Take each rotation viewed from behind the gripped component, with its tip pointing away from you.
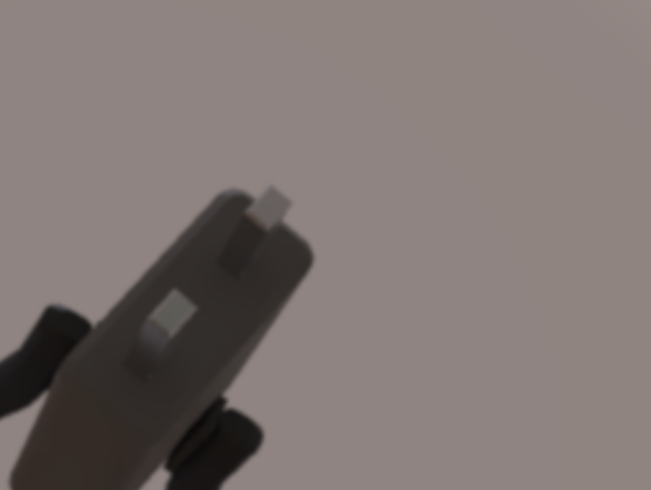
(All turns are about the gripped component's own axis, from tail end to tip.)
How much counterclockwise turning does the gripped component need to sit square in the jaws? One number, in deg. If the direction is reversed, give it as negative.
-12
